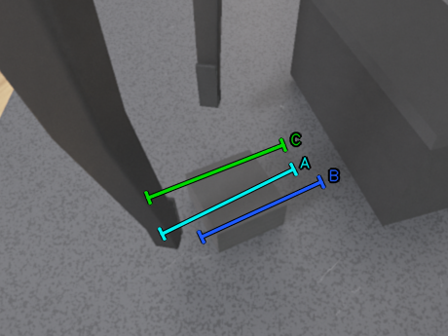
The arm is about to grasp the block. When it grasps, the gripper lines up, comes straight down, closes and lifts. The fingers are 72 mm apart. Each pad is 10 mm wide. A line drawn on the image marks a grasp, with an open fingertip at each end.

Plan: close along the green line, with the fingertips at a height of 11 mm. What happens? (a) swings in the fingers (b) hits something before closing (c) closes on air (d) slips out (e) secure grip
e
